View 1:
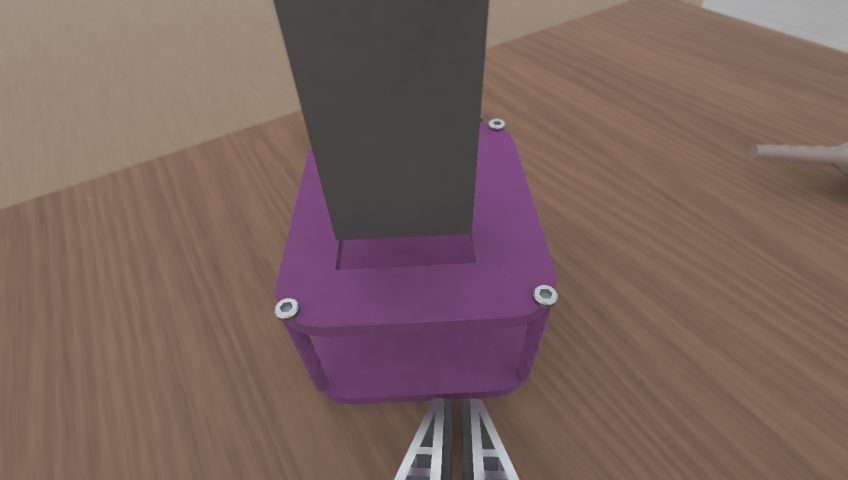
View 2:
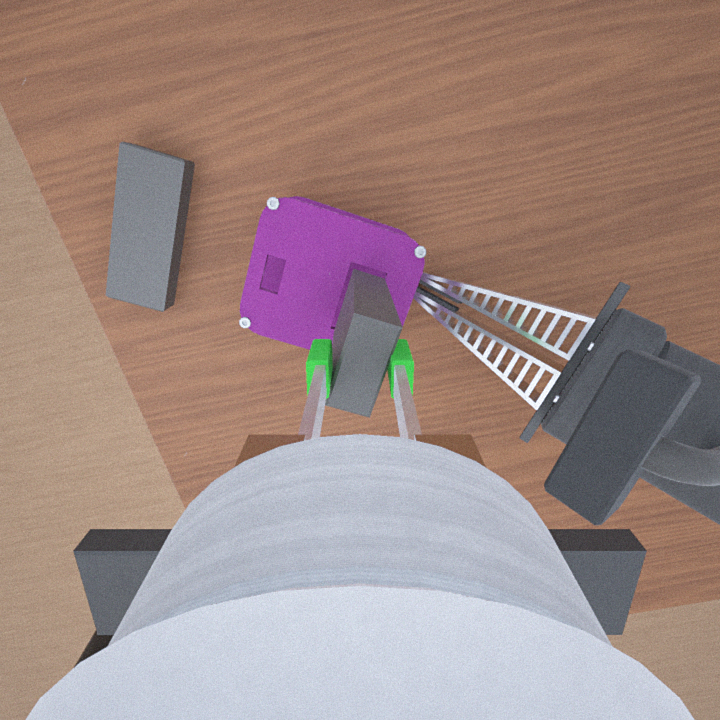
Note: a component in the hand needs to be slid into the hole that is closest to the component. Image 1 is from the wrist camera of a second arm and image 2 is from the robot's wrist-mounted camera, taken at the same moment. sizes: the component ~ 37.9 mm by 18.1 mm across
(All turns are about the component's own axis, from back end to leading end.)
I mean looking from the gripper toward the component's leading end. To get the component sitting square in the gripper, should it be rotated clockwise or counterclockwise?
counterclockwise
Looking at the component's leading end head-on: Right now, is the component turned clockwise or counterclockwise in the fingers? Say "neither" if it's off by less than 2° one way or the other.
counterclockwise
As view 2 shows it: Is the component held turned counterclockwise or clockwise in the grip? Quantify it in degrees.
18° clockwise
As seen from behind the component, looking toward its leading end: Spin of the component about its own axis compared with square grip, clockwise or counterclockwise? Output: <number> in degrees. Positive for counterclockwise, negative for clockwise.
-18
